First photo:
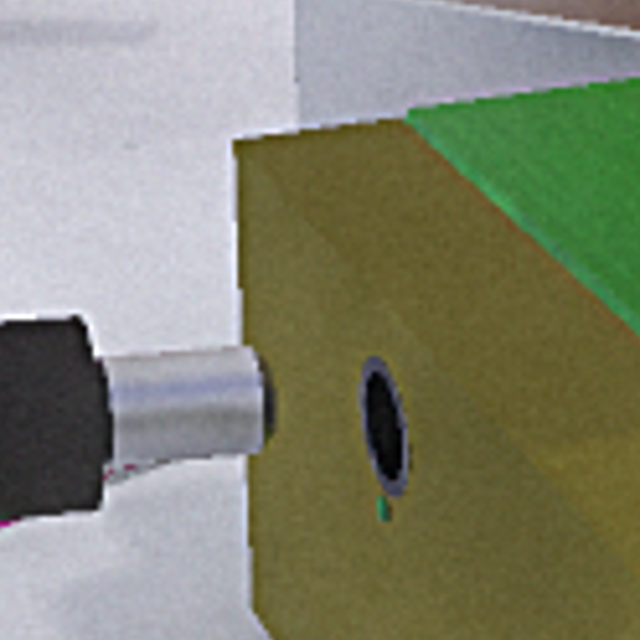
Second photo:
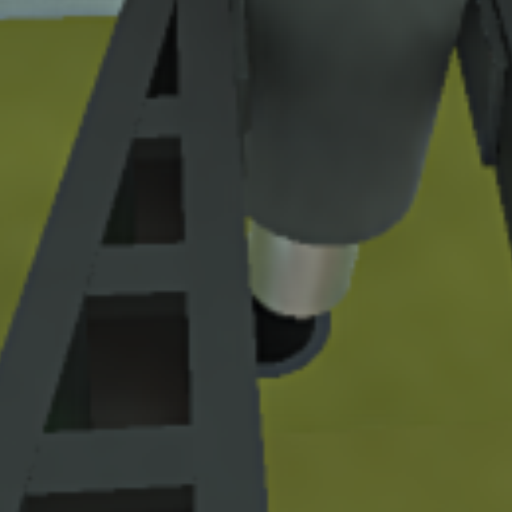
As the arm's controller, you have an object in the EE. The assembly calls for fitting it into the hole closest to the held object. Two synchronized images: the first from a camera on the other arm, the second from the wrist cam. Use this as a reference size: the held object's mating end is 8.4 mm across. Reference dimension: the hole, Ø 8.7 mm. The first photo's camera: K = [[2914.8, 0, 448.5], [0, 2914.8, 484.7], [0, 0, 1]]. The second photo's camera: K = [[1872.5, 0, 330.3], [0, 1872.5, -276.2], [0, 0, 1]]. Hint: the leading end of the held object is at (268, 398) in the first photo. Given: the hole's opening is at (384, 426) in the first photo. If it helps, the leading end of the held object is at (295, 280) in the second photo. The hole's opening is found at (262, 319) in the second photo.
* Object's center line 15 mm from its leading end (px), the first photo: (74, 414)
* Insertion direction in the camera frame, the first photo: [0.93, -0.17, 0.32]
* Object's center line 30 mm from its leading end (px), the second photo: (350, 10)
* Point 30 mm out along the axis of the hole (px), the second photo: (270, 57)
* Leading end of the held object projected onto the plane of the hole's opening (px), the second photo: (292, 349)
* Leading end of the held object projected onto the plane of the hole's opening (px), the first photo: (374, 380)

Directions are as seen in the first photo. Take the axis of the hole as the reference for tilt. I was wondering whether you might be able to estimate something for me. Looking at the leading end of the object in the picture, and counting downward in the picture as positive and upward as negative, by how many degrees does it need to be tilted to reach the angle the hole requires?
-4°

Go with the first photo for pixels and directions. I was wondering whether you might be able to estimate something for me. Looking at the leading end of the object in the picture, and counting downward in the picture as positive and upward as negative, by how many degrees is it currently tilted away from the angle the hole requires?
+4°

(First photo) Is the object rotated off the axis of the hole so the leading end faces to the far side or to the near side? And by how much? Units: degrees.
Near side, 4°

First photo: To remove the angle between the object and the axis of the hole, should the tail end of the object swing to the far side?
No
